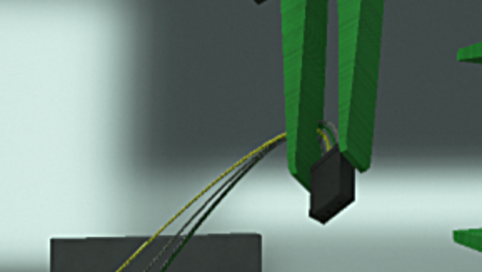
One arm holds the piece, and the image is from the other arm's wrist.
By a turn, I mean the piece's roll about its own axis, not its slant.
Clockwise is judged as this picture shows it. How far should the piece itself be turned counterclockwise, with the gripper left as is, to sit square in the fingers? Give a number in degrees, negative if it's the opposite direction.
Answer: -17

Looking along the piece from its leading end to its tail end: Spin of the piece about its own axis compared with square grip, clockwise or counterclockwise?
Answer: counterclockwise

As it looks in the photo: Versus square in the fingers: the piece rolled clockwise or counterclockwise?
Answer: counterclockwise

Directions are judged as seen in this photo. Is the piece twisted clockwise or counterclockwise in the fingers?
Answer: counterclockwise
